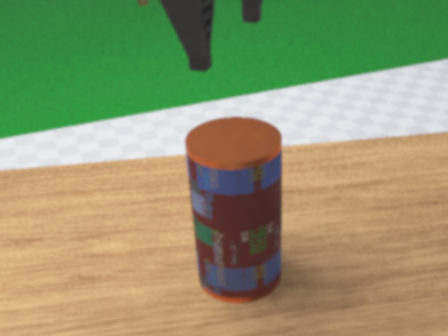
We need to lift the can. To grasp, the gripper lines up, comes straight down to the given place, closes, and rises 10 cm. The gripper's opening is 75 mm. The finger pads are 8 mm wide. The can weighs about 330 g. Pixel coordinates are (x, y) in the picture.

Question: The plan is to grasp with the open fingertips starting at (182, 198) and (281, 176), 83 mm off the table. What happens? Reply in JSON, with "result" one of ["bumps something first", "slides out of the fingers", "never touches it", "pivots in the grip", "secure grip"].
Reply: {"result": "secure grip"}
